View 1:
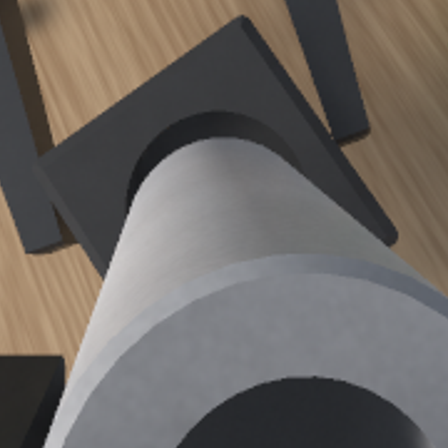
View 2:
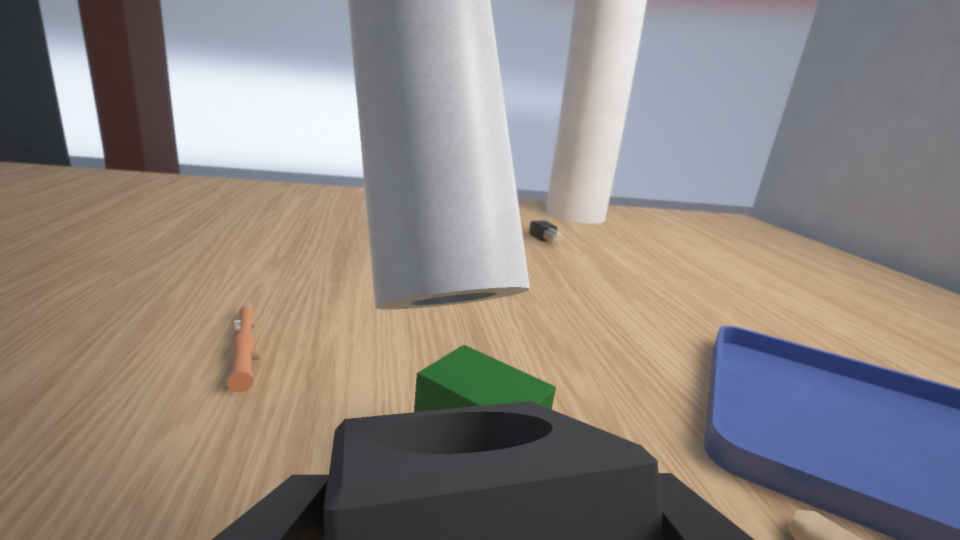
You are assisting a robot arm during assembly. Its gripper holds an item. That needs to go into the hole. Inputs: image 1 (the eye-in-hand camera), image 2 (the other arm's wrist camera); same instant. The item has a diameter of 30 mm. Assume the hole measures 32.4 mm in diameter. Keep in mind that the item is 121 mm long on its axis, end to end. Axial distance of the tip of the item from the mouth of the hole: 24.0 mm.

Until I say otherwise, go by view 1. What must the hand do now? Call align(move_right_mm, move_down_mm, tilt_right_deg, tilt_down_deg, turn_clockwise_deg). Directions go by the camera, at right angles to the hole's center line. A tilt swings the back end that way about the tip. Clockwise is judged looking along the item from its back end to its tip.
align(-2.0, -2.1, -5, 0, 0)
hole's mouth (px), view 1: (217, 205)
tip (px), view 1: (222, 237)
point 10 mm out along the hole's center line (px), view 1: (214, 212)
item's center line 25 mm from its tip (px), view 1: (229, 263)
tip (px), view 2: (453, 299)
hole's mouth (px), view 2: (464, 428)
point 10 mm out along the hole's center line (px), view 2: (461, 373)
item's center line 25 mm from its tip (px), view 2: (439, 177)
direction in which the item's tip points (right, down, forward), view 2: [0.12, 0.98, -0.14]
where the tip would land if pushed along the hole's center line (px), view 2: (458, 425)
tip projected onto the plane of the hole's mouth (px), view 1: (229, 218)
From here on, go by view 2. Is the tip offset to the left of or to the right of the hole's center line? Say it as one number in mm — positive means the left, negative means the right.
1.1
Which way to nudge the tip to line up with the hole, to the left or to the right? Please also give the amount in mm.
1.1 mm right
